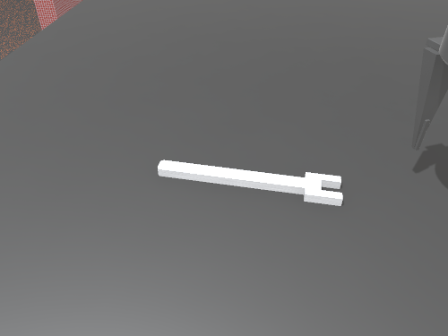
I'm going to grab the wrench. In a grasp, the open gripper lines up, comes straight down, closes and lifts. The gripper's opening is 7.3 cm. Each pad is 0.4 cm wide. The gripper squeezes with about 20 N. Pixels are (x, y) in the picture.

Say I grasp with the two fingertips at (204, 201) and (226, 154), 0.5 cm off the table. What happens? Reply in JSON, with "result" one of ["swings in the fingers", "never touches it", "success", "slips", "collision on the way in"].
{"result": "success"}
